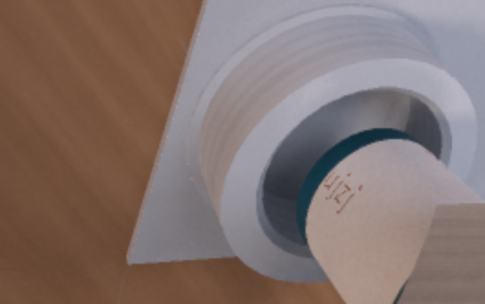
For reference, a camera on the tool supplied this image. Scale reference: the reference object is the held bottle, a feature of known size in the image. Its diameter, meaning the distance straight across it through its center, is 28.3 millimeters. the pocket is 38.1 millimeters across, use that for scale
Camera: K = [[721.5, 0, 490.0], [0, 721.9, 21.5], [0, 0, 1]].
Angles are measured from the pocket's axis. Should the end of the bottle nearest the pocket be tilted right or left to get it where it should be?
right
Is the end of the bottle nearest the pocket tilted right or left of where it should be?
left
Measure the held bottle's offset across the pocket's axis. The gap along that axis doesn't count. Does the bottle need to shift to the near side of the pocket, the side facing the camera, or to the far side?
near
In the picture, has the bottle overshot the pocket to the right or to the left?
It has overshot to the left.
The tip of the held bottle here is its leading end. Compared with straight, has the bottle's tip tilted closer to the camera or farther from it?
Farther from the camera.
